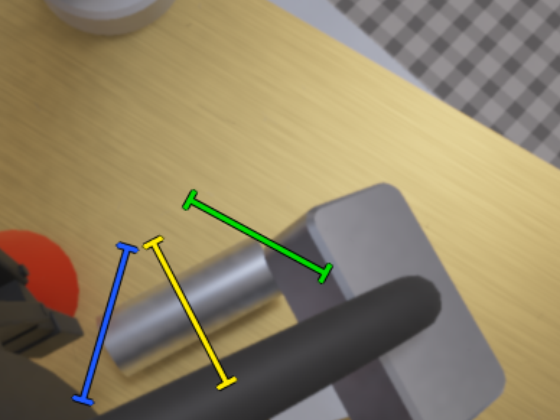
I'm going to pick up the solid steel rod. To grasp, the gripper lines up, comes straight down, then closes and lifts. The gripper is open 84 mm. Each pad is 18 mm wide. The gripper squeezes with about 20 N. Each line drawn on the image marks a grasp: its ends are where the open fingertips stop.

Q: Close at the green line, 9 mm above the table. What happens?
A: A finger catches its edge, and pushes it aside.
